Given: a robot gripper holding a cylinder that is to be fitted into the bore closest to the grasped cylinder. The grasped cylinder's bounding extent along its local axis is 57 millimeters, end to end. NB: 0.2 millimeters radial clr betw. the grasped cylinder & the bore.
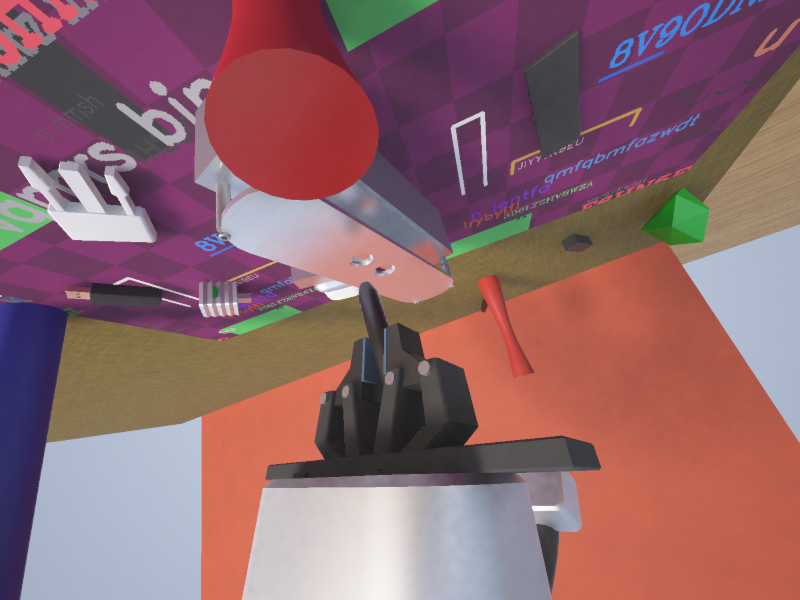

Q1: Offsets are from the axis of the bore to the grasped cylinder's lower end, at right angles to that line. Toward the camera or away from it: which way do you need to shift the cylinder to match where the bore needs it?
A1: Away
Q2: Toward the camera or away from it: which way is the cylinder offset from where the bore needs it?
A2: Toward
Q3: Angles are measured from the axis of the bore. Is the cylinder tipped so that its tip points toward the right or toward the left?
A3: Its tip points toward the left.
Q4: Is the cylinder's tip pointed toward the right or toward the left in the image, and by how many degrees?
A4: Toward the left, 3°
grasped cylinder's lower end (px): [365, 284]
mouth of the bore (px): [361, 260]
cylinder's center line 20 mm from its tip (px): [376, 323]
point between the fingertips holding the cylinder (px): [385, 337]
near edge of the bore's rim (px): [360, 255]
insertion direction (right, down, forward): [-0.23, -0.91, 0.34]
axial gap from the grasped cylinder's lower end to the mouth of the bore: 15.6 mm
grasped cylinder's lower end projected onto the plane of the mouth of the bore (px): [359, 256]
